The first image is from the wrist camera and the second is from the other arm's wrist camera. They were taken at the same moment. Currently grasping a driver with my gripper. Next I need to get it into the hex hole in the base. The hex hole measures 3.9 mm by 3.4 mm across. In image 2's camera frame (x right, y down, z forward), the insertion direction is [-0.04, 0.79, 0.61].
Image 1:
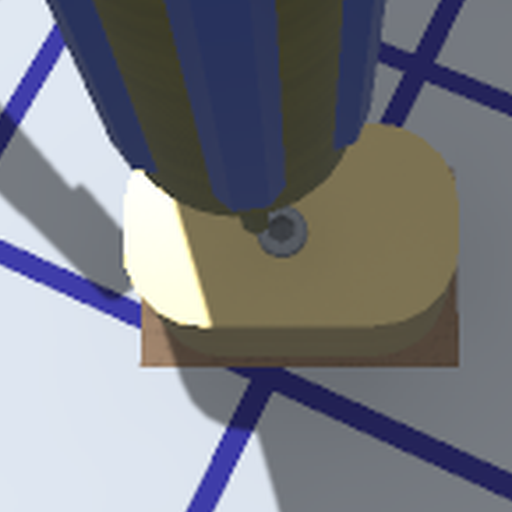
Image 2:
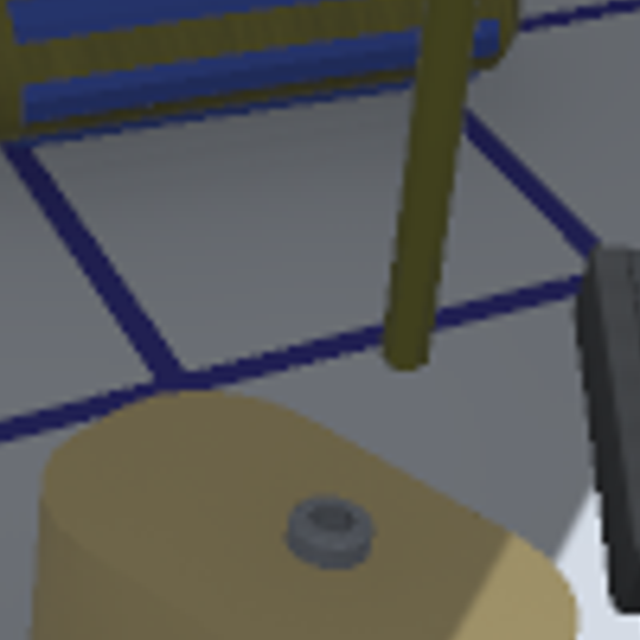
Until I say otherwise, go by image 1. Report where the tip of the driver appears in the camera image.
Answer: (255, 221)
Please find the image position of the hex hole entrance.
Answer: (281, 228)
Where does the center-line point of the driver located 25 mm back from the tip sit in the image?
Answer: (247, 166)
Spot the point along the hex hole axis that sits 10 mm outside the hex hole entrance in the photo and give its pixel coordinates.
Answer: (277, 210)
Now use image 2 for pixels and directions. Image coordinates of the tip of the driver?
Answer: (403, 361)
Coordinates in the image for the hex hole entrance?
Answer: (332, 518)
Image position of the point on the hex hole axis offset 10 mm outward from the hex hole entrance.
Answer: (350, 410)
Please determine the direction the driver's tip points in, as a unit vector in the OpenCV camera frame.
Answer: [-0.02, 0.81, 0.59]
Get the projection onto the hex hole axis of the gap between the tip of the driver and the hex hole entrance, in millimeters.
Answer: 14
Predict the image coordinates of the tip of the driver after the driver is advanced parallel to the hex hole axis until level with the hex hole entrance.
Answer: (374, 519)
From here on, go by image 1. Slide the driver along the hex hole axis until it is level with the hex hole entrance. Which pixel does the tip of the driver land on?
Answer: (263, 246)
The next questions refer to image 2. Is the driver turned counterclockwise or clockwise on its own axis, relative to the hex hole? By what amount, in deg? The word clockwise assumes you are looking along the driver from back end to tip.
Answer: Unclear from this view: probably between 18° clockwise and 12° counterclockwise. A closer look or another angle would help.
